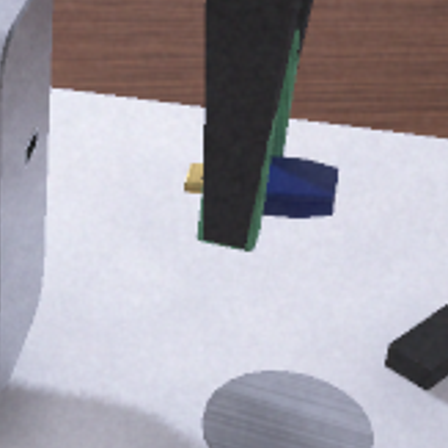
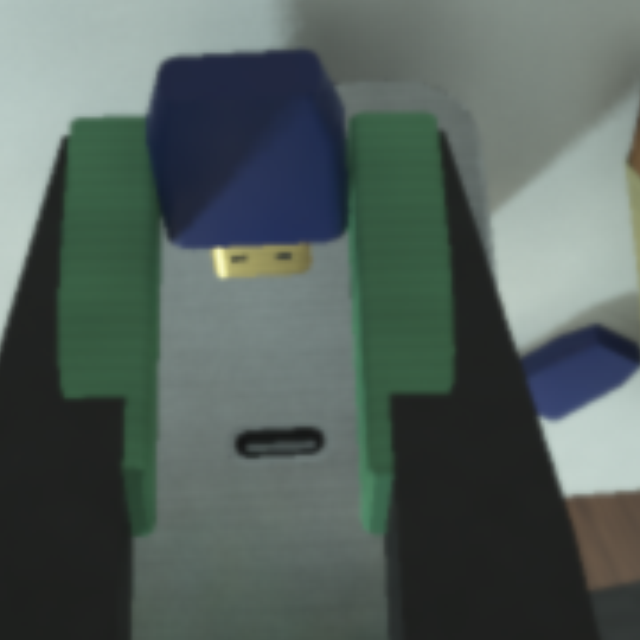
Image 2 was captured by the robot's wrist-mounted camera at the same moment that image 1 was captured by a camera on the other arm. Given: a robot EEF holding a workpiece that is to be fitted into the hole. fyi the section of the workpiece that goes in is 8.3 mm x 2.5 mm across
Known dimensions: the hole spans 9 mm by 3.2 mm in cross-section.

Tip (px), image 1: (187, 177)
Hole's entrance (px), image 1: (31, 147)
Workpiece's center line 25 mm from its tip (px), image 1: (325, 190)
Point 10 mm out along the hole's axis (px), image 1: (83, 155)
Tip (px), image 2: (263, 264)
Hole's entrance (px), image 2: (279, 442)
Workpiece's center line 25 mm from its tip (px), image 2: (240, 90)
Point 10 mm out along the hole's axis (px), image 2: (271, 391)
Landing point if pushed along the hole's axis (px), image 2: (288, 435)
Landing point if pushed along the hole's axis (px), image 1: (29, 153)

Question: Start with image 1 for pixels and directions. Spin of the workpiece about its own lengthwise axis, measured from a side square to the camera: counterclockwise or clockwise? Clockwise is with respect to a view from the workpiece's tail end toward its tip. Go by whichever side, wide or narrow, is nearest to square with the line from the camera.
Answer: Counterclockwise

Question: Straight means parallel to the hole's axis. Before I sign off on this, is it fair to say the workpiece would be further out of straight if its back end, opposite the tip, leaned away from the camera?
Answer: No

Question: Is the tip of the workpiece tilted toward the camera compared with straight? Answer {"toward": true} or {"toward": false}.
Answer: {"toward": false}

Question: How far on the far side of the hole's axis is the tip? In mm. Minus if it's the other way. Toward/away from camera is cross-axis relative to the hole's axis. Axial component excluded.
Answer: -0.3

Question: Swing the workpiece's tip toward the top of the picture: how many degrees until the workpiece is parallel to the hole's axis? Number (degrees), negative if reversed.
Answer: 3
